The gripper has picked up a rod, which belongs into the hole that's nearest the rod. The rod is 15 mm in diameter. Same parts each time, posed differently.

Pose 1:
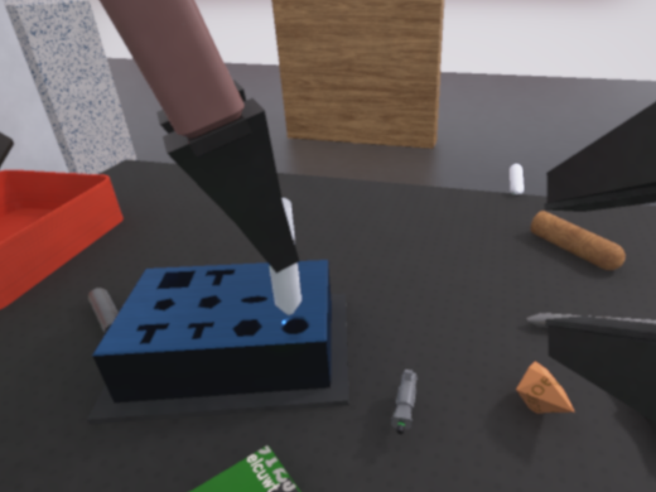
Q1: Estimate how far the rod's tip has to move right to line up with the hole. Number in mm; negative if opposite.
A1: 2.3
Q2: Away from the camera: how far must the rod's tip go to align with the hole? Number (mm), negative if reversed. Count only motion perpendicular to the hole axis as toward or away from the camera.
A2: 0.3
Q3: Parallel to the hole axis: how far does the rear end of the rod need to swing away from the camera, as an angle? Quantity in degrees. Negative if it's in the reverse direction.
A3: 3.8
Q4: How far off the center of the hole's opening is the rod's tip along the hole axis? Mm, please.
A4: 10.6 mm

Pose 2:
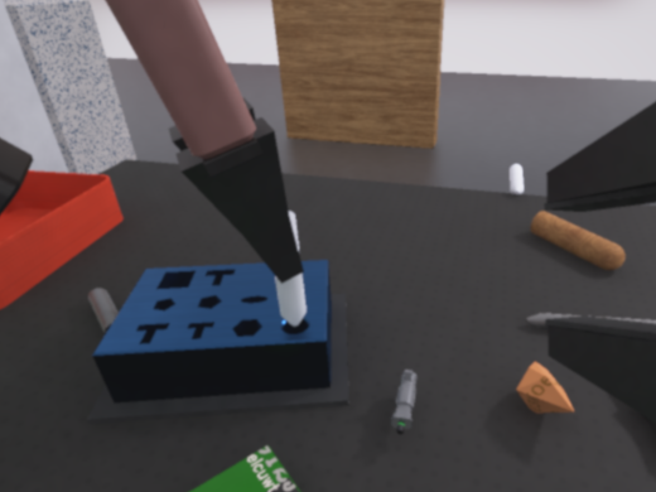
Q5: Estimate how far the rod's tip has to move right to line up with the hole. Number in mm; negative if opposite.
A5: 0.0
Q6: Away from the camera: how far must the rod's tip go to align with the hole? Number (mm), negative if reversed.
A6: 0.0
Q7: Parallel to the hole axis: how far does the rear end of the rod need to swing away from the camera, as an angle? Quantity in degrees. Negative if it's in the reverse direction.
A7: 0.0
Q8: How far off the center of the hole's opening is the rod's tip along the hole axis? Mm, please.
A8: 1.1 mm

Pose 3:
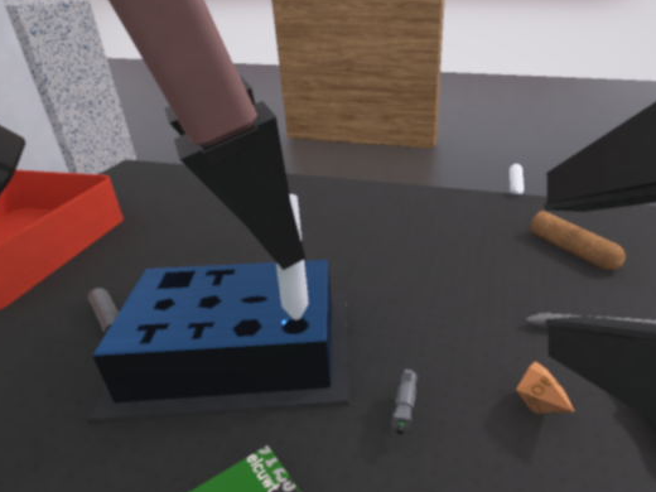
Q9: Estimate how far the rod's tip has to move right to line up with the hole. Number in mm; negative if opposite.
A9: -1.4
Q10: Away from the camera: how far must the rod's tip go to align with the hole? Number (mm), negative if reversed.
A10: 6.0
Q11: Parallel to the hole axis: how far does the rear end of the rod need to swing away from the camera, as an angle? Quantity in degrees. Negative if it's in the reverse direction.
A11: -7.8
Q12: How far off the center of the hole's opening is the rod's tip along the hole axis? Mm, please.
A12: 10.2 mm

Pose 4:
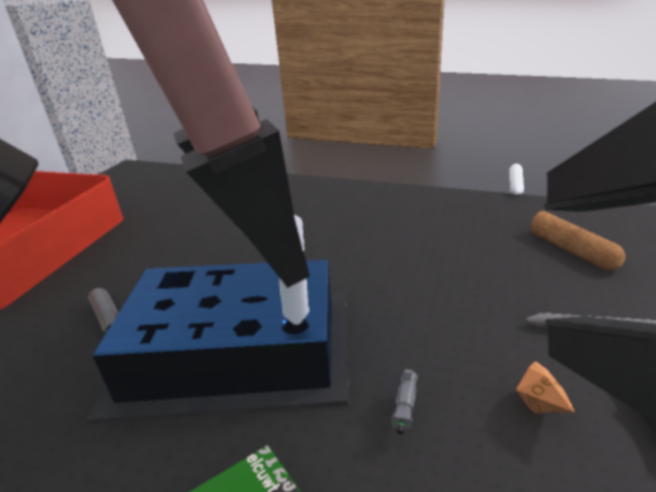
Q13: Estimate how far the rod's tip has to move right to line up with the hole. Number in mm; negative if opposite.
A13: -1.1
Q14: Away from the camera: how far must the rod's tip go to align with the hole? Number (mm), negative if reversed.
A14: -2.2
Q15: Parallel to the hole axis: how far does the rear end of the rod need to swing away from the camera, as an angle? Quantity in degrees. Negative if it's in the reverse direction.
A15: 5.9
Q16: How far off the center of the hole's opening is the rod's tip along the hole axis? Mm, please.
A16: 0.4 mm

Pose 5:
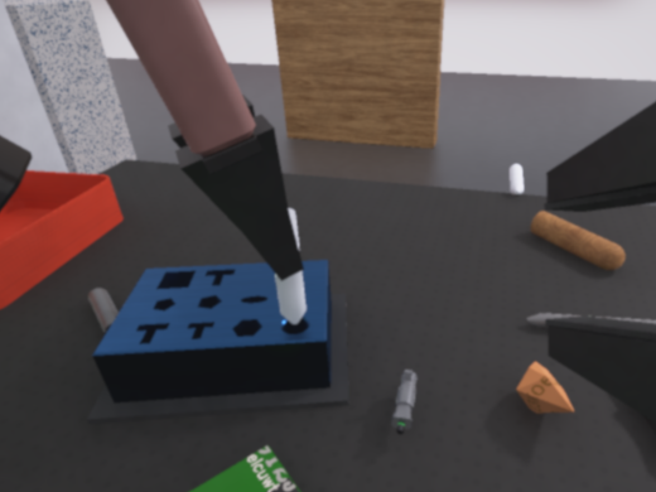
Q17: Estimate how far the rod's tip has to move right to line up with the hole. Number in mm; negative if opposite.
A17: 0.0
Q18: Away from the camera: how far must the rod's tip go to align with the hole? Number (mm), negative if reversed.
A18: 0.0
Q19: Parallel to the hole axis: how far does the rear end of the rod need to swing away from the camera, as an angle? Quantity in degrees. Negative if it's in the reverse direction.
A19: -0.5
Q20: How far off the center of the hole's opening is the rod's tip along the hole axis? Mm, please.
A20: 2.4 mm

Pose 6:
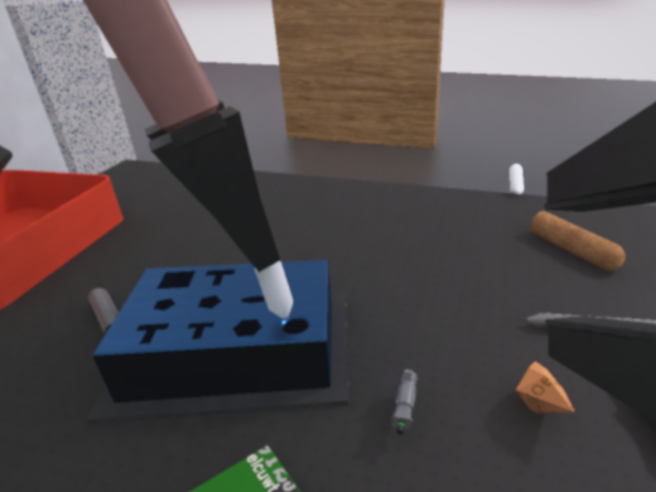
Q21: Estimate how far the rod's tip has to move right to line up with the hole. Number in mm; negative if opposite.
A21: 5.5
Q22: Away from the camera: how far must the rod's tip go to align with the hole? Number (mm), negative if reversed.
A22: -7.3
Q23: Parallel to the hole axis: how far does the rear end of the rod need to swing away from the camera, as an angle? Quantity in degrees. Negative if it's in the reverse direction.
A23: -4.2
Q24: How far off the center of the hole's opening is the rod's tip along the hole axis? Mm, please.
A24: 2.2 mm

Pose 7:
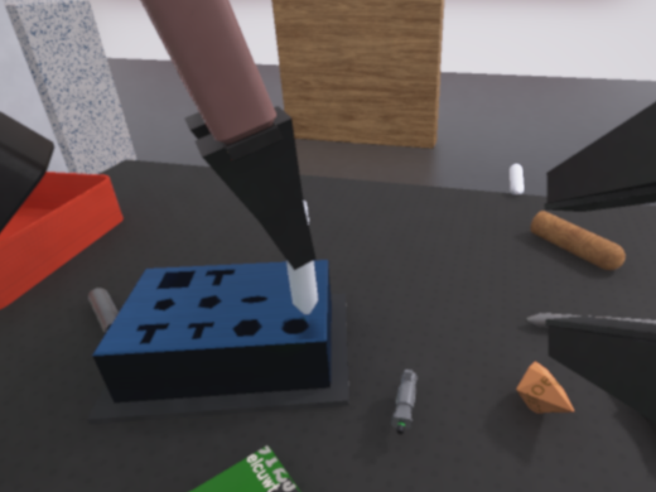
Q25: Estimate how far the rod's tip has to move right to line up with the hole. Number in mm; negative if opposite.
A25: -7.8
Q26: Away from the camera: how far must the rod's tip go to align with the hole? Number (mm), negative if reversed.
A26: -6.0
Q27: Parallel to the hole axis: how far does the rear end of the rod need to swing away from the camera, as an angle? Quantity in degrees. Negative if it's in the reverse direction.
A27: -0.8
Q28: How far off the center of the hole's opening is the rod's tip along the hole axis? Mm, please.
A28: 3.9 mm

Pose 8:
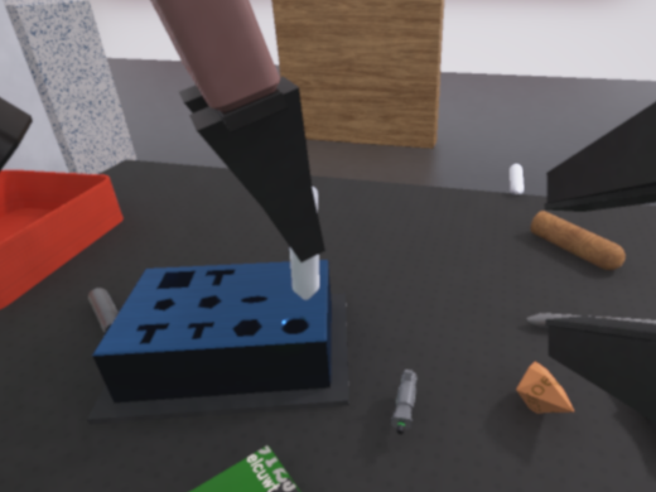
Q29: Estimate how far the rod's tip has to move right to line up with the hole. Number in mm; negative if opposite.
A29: -8.3
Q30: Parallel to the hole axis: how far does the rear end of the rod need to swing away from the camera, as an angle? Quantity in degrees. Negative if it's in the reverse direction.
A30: 10.4
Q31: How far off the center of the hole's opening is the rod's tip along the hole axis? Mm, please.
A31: 20.8 mm
